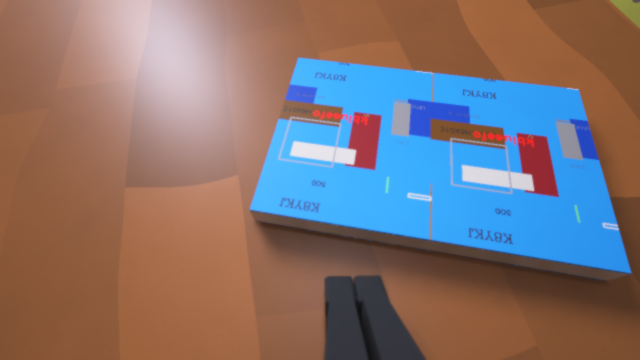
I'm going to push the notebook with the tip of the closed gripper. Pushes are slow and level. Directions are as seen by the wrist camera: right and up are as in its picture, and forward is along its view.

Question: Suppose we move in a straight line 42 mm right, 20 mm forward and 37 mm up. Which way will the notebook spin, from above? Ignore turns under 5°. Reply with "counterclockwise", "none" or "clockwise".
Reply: counterclockwise

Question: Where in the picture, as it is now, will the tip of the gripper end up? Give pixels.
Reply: (447, 189)
